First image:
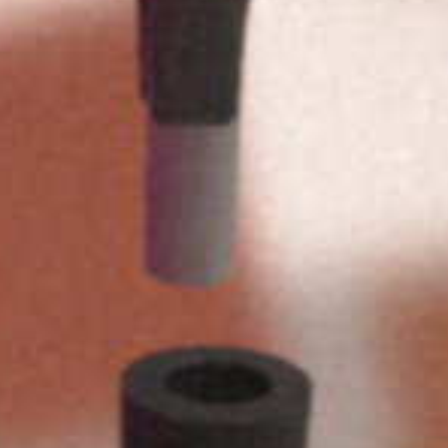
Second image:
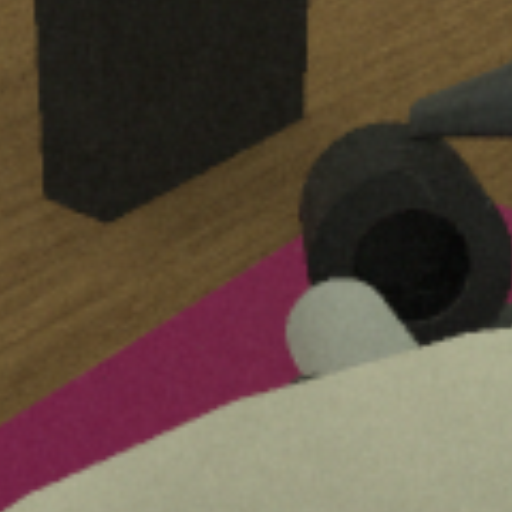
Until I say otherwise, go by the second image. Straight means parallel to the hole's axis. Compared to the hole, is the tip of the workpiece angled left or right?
Left.
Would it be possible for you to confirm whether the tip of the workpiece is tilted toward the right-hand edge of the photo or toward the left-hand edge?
It is tilted toward the left-hand edge.
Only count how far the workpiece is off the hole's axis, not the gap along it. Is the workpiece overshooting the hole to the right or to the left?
left
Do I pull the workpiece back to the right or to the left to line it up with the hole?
right
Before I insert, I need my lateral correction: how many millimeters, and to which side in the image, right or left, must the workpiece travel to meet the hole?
8.3 mm, right
